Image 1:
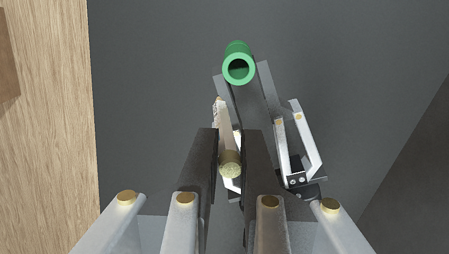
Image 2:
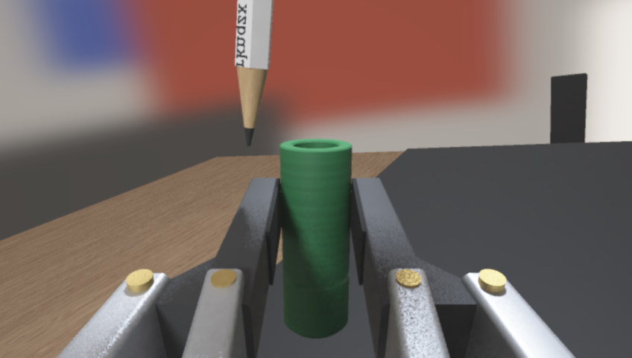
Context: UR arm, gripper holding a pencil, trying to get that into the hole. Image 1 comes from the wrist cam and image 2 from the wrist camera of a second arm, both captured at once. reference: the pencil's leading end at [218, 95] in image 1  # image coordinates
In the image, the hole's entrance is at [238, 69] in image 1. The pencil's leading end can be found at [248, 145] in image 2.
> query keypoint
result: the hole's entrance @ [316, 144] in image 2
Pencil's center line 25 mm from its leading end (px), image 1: [220, 109]
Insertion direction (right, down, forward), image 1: [0.03, -0.42, 0.91]
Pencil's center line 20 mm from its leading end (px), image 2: [252, 67]
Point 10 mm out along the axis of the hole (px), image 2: [316, 109]
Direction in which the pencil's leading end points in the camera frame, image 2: [-0.10, 0.95, 0.29]
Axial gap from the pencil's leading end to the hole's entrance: 1.6 mm
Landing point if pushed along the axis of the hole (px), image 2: [248, 152]
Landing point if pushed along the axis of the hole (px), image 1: [218, 95]

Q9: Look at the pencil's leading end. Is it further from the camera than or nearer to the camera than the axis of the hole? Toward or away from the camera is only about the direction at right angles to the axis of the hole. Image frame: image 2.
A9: Nearer

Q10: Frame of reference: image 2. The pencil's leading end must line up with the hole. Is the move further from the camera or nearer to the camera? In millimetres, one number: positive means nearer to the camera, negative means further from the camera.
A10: -10.9

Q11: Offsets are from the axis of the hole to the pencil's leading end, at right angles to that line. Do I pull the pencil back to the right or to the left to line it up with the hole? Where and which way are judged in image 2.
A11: right

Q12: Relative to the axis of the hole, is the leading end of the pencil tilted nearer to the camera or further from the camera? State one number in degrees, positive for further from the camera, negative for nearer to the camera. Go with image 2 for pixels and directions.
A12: 3

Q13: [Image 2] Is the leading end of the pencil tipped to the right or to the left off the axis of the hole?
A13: Left

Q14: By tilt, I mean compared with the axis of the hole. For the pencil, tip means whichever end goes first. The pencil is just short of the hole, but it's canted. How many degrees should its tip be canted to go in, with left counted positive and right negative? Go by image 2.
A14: -6°

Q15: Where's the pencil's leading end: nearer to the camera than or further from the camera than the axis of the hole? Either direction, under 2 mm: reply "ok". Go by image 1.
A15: Further

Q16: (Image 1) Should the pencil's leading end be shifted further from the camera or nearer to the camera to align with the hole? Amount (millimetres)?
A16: 18.1 mm nearer
